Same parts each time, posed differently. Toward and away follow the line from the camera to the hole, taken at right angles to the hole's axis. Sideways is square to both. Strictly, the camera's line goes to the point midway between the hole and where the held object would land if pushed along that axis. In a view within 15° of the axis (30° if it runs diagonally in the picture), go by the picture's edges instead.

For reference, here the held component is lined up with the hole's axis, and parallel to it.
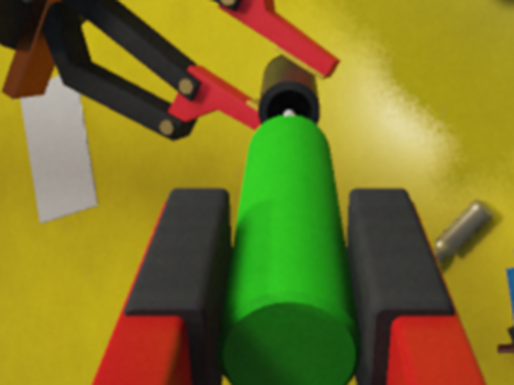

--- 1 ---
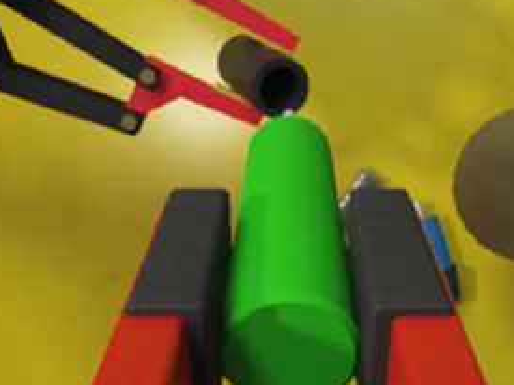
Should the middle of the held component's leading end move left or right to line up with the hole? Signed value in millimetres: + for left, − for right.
-1

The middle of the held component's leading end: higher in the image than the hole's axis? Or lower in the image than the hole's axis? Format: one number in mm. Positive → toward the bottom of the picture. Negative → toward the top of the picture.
5

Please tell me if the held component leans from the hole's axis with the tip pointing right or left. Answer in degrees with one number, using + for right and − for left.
21

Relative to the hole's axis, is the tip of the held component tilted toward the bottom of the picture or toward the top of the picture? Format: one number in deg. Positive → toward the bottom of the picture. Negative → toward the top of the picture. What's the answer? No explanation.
0
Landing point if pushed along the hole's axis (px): [279, 107]
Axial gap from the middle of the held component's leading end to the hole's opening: 8 mm

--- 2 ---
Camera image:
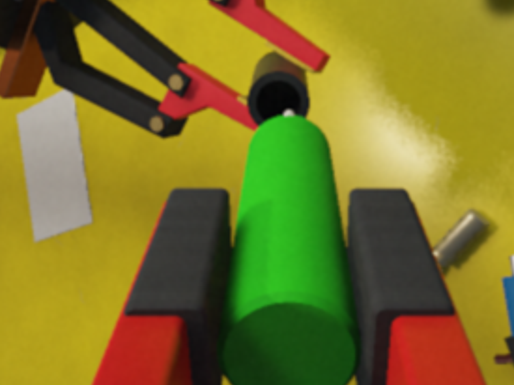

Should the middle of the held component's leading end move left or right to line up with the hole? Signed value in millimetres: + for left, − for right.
3

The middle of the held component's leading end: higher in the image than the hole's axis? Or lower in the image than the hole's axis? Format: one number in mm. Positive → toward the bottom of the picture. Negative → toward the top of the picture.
3

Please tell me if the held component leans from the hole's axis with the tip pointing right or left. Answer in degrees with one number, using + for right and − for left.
0

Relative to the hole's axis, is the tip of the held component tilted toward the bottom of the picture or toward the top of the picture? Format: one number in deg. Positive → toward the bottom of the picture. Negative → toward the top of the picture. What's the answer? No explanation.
-3
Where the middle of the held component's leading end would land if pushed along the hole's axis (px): [289, 112]

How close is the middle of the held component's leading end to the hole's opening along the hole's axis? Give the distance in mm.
Can't tell exactly from nearly end-on: roughly 0 to 12 mm. A look from the side would settle it.

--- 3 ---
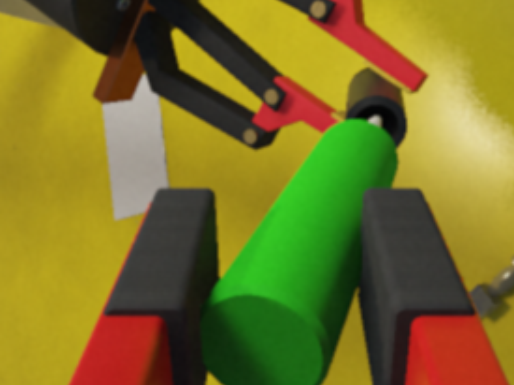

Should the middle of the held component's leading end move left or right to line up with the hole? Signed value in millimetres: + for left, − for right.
0

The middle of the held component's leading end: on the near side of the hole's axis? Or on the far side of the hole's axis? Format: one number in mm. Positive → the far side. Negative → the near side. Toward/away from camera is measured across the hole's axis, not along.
-2

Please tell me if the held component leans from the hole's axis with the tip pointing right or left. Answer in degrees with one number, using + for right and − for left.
9

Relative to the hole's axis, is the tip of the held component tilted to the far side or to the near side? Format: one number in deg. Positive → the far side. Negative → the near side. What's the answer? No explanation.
1
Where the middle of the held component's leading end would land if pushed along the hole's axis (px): [376, 119]
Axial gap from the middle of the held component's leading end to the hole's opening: 2 mm

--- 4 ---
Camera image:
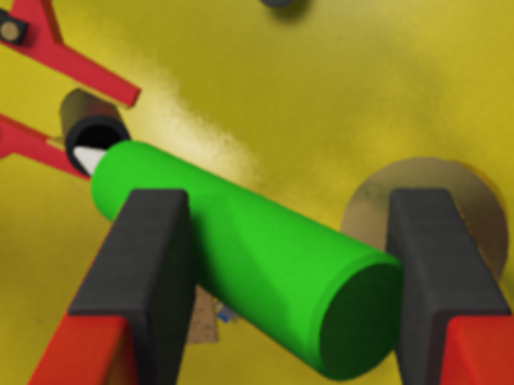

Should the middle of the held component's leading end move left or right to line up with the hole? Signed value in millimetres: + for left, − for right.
-5

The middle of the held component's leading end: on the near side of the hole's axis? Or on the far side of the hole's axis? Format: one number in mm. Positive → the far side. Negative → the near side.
-1

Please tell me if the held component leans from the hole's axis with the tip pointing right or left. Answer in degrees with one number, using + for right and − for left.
-17
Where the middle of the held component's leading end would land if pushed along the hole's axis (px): [78, 148]
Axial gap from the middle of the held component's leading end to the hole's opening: 3 mm

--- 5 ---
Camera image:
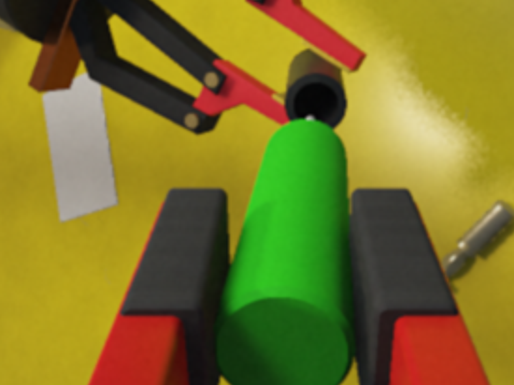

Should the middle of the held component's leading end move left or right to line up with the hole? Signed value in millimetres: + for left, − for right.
-2

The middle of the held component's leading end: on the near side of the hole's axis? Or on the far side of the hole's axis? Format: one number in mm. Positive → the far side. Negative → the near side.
4

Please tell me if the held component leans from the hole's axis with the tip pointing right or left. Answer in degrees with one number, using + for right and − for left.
2

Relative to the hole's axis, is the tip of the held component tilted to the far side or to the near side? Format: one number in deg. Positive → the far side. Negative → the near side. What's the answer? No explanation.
1
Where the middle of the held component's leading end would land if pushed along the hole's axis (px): [310, 118]
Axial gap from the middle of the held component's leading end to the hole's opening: 3 mm

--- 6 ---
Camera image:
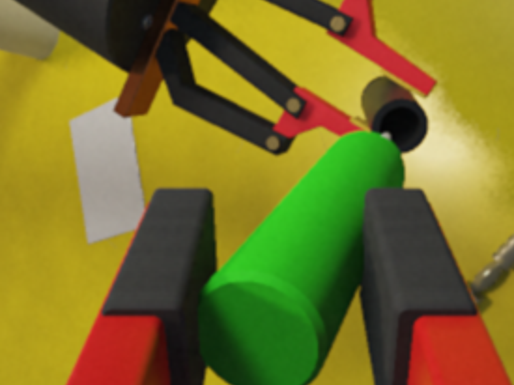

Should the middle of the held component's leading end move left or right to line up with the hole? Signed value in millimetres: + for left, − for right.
-5

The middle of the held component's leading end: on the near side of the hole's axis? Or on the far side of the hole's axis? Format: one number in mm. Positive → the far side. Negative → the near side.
-6

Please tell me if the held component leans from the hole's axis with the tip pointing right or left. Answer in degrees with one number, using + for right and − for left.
14

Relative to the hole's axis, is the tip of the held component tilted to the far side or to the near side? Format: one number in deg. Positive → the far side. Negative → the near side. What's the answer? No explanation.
10
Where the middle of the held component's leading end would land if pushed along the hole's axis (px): [377, 117]
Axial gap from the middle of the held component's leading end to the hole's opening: 21 mm

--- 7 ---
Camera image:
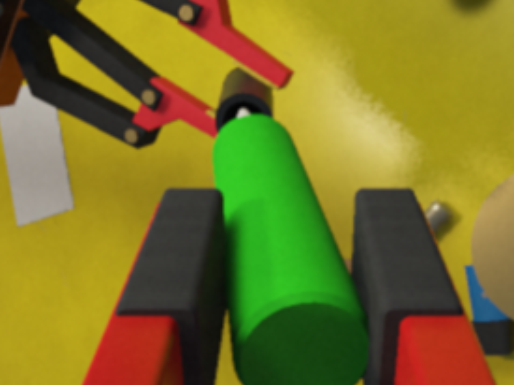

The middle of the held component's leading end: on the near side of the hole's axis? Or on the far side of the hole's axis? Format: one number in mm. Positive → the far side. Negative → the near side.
-7

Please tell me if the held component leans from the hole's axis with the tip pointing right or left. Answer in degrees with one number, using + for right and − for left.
-6
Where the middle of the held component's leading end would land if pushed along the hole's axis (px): [244, 99]
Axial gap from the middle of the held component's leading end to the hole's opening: 13 mm
